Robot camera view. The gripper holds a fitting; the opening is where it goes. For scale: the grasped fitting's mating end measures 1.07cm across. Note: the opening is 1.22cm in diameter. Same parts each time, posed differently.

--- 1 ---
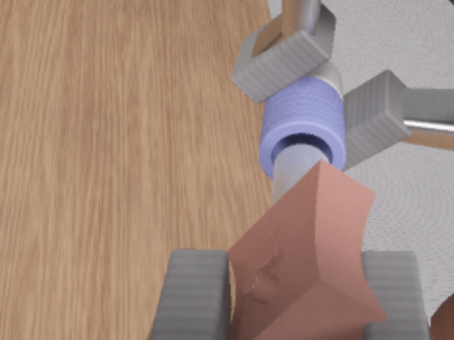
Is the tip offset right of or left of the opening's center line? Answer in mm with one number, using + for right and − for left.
0.0
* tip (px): (301, 165)
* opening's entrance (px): (302, 157)
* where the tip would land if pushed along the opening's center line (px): (302, 157)

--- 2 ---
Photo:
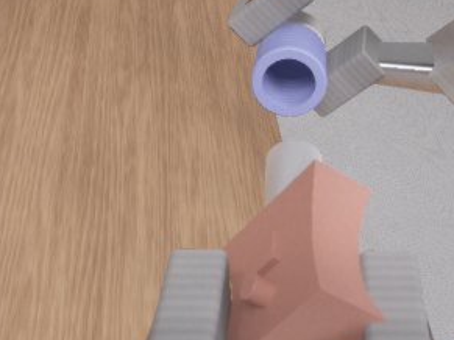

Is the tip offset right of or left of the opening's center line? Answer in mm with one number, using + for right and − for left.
+2.4
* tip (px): (294, 159)
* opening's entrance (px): (288, 83)
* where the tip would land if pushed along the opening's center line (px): (298, 98)

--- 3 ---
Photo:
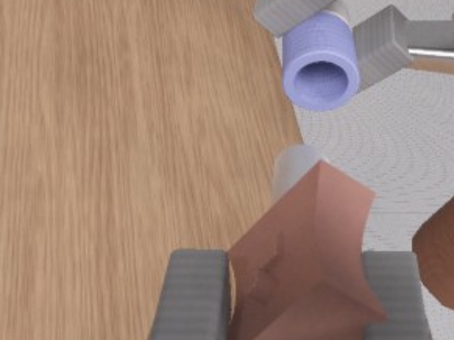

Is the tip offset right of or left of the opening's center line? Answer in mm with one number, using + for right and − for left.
-4.9
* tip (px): (301, 165)
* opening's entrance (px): (321, 83)
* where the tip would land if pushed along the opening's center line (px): (299, 89)

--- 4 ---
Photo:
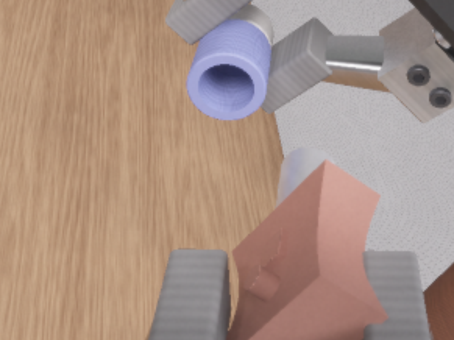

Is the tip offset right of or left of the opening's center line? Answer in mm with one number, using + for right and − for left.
+18.6
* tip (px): (308, 168)
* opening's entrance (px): (226, 88)
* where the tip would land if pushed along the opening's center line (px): (310, 113)

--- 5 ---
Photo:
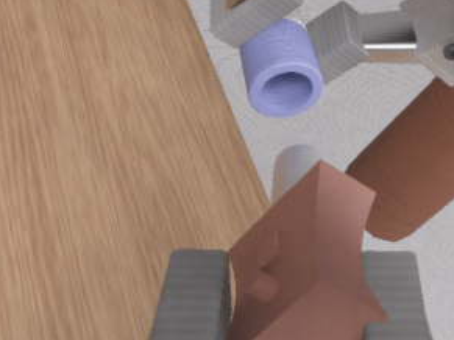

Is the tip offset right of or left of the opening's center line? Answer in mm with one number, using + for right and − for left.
-0.6
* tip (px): (301, 165)
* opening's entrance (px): (286, 92)
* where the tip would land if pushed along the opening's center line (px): (281, 82)

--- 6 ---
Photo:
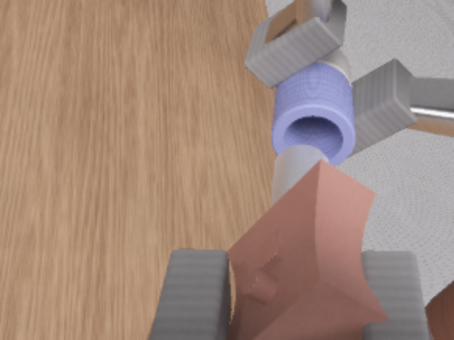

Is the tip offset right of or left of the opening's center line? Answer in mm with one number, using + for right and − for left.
-2.1
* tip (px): (301, 165)
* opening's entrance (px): (313, 140)
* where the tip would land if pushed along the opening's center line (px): (302, 140)
